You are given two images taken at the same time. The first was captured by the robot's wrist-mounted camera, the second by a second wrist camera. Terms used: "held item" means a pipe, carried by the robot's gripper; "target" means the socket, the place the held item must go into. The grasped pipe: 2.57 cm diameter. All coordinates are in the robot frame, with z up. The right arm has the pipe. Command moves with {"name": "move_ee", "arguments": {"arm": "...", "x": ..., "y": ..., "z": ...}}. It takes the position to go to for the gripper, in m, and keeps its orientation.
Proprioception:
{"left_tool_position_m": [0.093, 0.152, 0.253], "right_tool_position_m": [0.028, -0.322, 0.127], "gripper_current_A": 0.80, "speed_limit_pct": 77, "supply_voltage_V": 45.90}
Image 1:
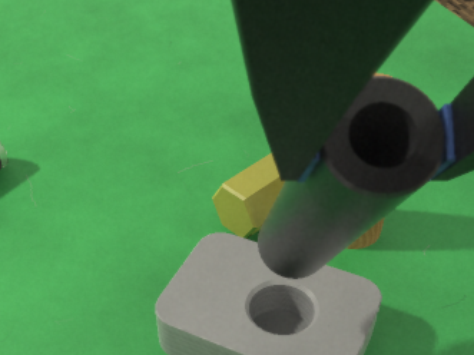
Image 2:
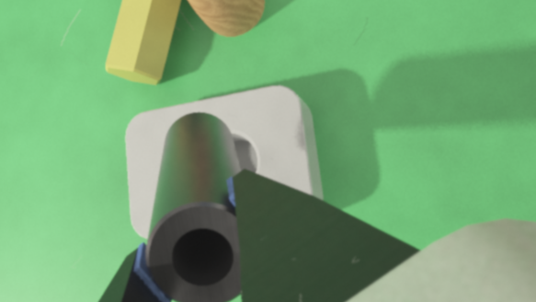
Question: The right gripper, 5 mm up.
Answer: {"name": "move_ee", "arguments": {"arm": "right", "x": 0.028, "y": -0.322, "z": 0.132}}
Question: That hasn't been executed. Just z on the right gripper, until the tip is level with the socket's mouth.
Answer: {"name": "move_ee", "arguments": {"arm": "right", "x": 0.028, "y": -0.322, "z": 0.092}}
